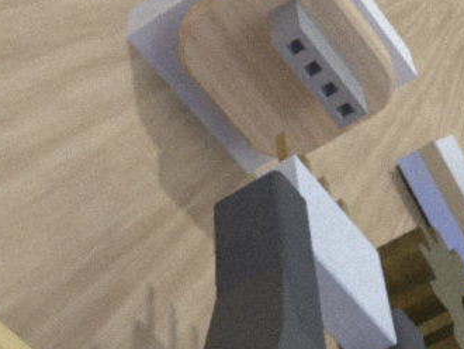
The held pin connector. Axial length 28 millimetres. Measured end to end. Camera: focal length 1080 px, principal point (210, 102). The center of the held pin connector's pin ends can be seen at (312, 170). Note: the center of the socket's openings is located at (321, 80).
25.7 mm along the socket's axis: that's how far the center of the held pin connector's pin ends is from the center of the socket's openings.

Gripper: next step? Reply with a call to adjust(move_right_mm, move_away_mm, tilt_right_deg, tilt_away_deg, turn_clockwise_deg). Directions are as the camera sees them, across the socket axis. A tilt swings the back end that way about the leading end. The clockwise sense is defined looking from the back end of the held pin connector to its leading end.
adjust(3.6, 1.5, 0, 0, 0)

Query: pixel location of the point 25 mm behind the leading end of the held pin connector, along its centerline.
(330, 291)

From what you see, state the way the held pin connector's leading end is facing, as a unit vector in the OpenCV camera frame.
[-0.01, -0.55, 0.83]

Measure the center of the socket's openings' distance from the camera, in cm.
18.0 cm

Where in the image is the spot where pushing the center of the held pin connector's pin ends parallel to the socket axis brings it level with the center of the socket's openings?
(297, 76)
